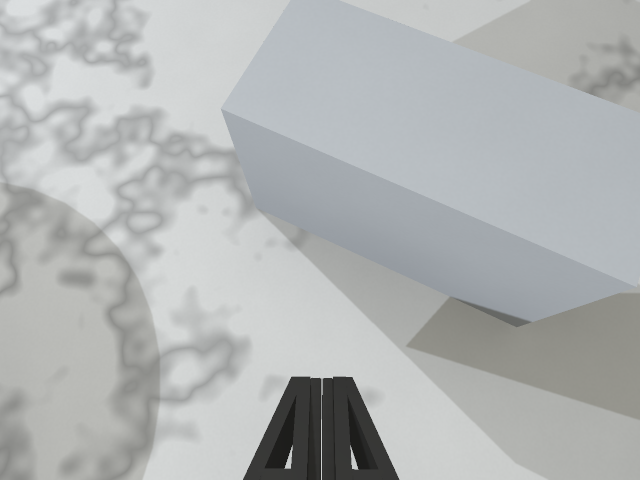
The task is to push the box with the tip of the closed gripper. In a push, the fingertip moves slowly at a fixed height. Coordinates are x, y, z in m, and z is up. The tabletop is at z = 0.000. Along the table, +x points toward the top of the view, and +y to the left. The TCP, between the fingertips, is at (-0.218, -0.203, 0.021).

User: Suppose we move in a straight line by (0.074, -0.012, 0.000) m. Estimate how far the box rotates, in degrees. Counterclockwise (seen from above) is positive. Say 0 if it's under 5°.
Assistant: -42

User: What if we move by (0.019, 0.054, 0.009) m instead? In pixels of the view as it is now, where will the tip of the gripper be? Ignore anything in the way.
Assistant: (82, 305)
